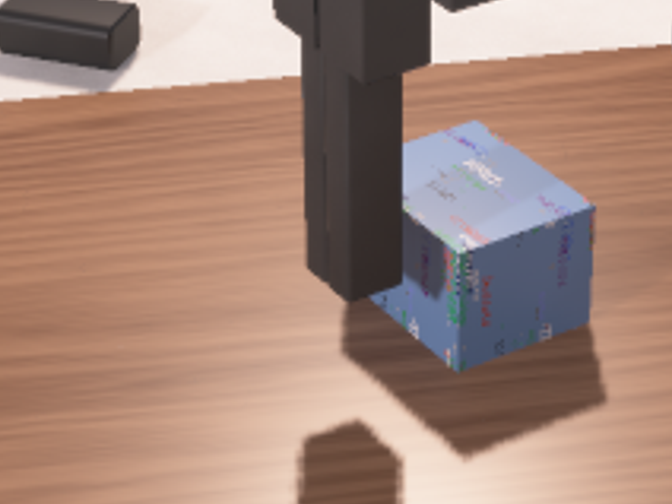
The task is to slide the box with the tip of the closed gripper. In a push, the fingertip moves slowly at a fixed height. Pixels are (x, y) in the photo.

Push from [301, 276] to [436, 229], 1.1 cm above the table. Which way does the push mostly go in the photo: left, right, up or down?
right

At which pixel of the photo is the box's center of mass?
[467, 242]

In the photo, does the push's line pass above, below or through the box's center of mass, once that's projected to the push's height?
Above it

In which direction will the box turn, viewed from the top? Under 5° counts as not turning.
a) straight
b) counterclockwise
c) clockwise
c
